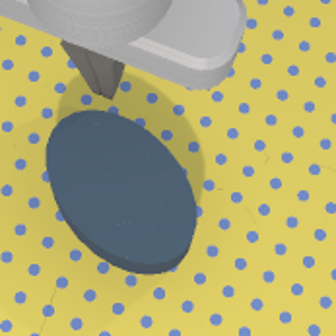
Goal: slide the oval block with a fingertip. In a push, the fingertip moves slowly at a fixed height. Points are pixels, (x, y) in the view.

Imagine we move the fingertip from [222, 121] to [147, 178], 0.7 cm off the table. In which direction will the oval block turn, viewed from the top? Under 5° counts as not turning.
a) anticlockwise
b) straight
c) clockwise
b
